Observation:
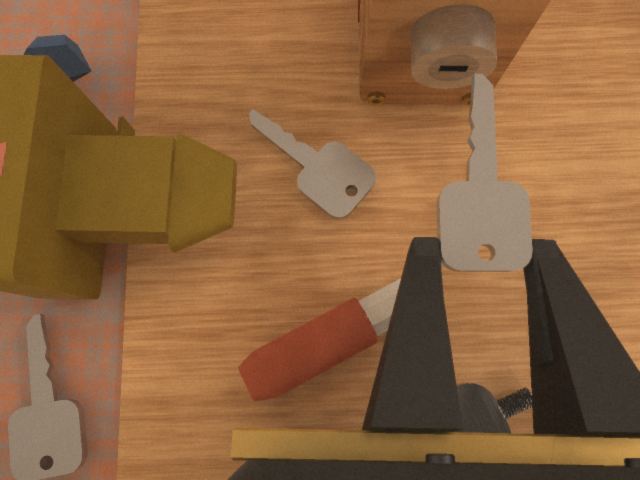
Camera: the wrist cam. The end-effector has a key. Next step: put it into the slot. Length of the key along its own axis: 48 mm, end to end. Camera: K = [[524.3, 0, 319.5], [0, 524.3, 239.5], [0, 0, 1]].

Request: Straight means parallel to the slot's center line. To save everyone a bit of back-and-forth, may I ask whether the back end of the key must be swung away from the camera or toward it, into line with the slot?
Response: Toward
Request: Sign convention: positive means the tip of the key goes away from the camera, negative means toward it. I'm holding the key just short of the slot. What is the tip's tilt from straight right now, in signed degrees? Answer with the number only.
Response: -4
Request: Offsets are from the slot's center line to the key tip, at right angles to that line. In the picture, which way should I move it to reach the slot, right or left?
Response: left
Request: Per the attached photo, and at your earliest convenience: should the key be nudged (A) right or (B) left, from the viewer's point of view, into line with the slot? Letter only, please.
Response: B
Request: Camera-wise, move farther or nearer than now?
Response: Farther
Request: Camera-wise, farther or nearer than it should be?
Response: Nearer
